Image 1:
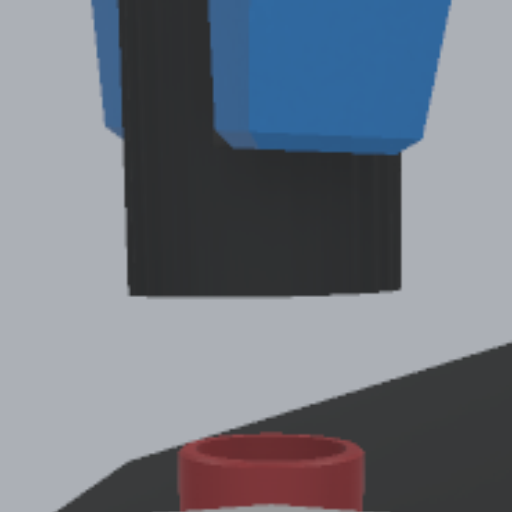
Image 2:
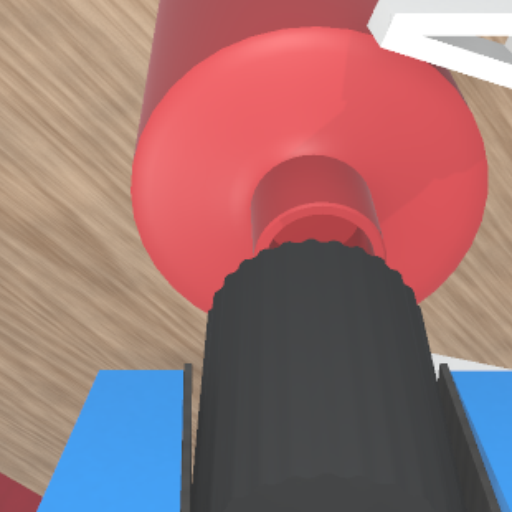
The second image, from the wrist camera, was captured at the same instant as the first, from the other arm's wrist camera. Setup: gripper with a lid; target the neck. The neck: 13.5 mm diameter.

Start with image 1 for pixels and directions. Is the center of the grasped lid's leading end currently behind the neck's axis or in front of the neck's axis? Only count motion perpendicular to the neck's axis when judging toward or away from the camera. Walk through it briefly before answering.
Image 1: leading end at (264, 292), neck at (271, 447)
Image 2: leading end at (314, 331), neck at (320, 261)
Let g be the gap along the axis, d the offset away from image 1's camera, and s the offset to the right in image 1
s ≈ -0.5 mm
In image 1 it looks 11.2 mm out along the axis: 0.99 g + 0.17 d = 11.2
In image 2 it looks -1.6 mm across the axis (right is positive): -0.86 d + 0.51 s = -1.6
Solving: g = 11.0 mm, d = 1.6 mm
=> behind
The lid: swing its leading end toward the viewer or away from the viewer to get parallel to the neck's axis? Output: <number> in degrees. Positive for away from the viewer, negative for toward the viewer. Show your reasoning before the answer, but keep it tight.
If it were straight, the lid would be seen about 85° from end-on
It's seen about 88° from end-on
Its rear end leans 88 - 85 = 3° away from the viewer, so its leading end points toward the viewer
=> 3
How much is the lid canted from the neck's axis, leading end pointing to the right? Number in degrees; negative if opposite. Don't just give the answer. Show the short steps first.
Leading end at (264, 292)
10 mm back along its center line: (261, 148)
If it were straight, that would be at (264, 148)
The difference has a component of 2.5 px to the left
At about 14.15 px/mm, that's 2.5 / 14.15 = 0.2 mm
Its rear end leans asin(0.2 / 10) = 1° that way, so its leading end points to the right
=> 1
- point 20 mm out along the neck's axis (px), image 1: (271, 164)
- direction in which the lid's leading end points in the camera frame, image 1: [0.02, 0.98, 0.21]
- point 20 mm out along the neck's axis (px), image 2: (343, 401)
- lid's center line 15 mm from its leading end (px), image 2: (322, 457)
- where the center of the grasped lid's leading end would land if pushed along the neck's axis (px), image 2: (304, 260)
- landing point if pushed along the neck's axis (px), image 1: (264, 444)
